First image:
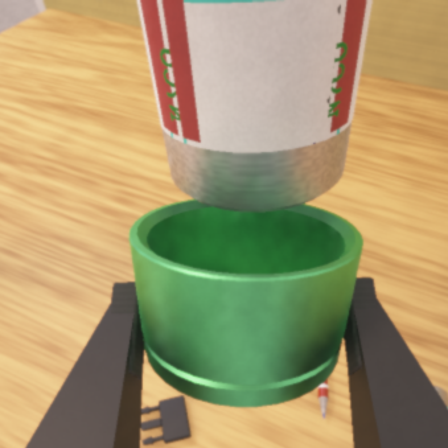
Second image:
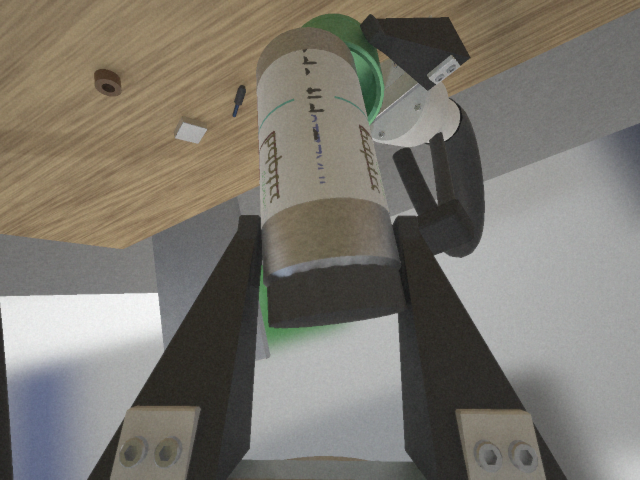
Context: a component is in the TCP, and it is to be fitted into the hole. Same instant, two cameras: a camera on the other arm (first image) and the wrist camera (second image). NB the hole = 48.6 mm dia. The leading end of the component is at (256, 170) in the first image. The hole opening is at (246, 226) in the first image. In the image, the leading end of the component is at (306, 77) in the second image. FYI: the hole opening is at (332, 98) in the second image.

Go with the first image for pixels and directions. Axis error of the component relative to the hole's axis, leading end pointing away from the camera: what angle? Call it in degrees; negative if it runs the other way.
14
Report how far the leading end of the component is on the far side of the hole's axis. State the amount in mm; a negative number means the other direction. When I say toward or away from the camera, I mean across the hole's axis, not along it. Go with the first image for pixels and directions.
20
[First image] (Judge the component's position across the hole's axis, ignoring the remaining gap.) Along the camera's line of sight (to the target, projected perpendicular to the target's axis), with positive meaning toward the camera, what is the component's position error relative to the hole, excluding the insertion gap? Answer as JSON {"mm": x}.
{"mm": -20}
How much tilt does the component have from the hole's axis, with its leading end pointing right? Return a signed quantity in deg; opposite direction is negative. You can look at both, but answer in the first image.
4
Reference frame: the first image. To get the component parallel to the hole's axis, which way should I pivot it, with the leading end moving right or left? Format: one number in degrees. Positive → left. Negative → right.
4
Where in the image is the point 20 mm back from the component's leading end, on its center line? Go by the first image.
(255, 90)
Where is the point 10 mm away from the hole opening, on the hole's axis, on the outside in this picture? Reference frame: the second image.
(332, 108)
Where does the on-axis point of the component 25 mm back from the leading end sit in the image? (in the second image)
(311, 116)
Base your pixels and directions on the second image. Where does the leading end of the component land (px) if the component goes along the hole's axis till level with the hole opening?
(307, 67)
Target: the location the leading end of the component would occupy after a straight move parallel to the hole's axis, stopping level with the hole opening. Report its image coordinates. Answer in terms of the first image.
(255, 203)
